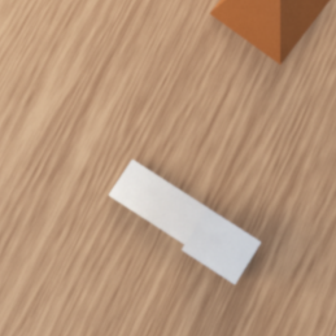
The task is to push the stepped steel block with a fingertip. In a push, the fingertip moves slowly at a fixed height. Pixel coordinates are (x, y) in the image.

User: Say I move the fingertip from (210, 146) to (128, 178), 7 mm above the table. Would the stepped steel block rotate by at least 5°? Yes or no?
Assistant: Yes
